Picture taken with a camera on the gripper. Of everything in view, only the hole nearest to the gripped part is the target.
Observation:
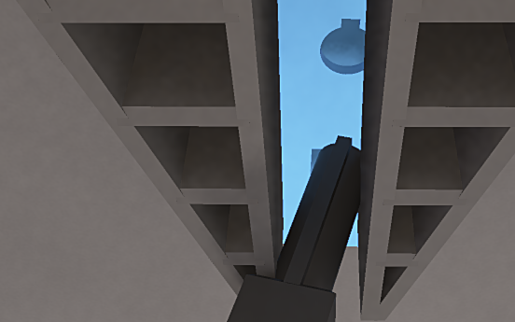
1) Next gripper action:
Tilt the gripped part's rear end 14.8 degrees to the right and 2.1 degrees toward the viewer, pivoting on its tip. Roll it 2.9 degrees clockwise, as seen from its rear end. Move the gripped part 0.9 mm to the right and 5.3 mm toward the viewer. Then guide it straight in.
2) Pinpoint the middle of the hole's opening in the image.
[348, 51]
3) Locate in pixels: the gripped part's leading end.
[344, 163]
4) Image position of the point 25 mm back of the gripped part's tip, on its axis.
[292, 310]
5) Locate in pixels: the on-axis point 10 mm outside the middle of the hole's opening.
[349, 93]
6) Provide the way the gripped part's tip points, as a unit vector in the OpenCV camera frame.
[0.28, -0.75, 0.61]
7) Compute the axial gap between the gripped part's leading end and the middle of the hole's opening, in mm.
18.1 mm
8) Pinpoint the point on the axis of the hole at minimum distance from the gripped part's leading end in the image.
[350, 131]
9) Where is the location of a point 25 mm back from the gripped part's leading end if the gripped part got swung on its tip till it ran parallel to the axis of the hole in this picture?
[347, 310]
